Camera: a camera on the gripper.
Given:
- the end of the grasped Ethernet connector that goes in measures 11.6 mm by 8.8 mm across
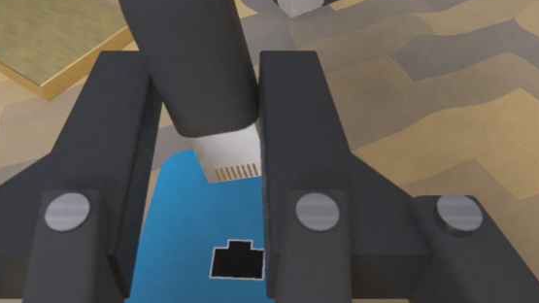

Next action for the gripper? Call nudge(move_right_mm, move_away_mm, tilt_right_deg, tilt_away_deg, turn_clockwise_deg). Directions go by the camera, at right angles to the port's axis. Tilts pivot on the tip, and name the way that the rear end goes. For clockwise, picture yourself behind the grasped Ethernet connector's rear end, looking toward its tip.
nudge(-4.6, 1.0, 6, -2, 6)
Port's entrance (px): x=237, y=263
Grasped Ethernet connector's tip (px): x=239, y=165
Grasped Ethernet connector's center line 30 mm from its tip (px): x=193, y=39
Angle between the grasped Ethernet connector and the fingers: 92 deg
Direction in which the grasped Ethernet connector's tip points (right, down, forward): [0.23, 0.75, 0.62]
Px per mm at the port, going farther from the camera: 3.9
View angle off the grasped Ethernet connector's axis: 42 deg
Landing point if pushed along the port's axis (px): x=257, y=262
